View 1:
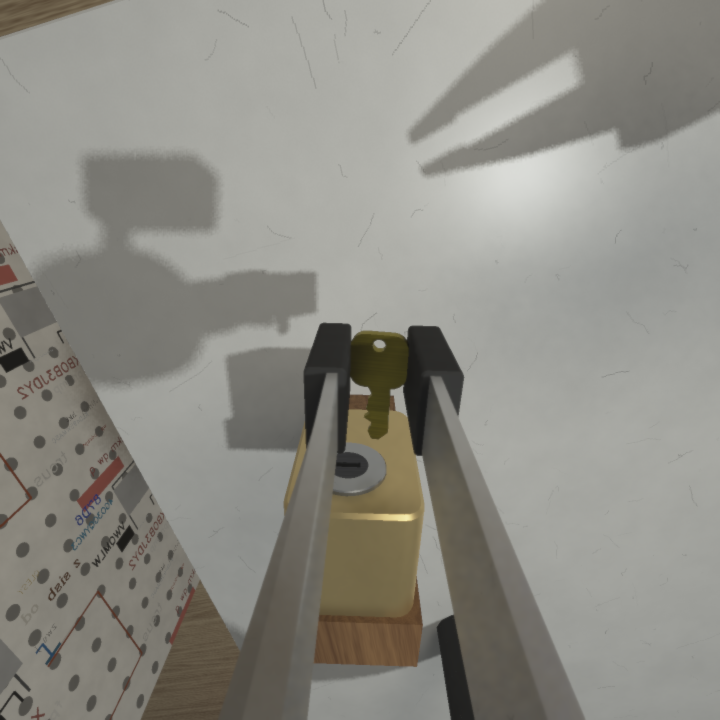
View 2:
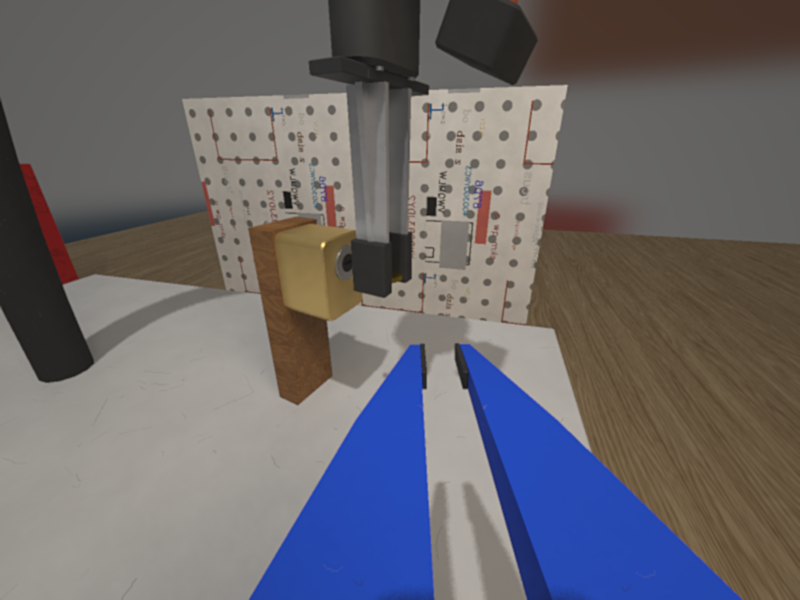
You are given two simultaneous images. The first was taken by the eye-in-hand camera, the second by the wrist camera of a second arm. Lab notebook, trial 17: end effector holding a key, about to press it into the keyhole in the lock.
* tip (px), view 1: (375, 437)
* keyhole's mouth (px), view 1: (348, 464)
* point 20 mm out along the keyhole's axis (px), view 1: (348, 416)
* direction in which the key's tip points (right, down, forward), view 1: [-0.03, 0.91, 0.40]
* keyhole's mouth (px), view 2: (347, 262)
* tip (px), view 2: (353, 269)
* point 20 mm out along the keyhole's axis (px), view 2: (369, 267)
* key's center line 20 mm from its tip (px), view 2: (375, 274)
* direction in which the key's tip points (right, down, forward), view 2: [-0.88, -0.20, 0.44]
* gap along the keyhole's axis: 11.5 mm
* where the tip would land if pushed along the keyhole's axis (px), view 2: (340, 267)
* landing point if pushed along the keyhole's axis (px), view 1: (373, 464)
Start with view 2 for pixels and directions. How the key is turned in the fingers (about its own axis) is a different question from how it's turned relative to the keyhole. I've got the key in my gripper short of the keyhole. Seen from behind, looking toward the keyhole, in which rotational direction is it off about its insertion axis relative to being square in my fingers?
Clockwise
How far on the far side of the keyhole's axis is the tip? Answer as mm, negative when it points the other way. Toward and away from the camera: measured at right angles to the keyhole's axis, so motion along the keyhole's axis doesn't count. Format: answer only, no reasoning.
-8.1
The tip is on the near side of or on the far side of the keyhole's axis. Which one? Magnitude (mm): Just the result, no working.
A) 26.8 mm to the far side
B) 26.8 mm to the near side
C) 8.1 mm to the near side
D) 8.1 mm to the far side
C
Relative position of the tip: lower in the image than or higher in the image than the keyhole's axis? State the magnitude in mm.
lower, 4.5 mm
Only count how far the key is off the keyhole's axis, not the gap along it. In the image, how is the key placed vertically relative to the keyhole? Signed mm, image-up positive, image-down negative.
-4.5 mm
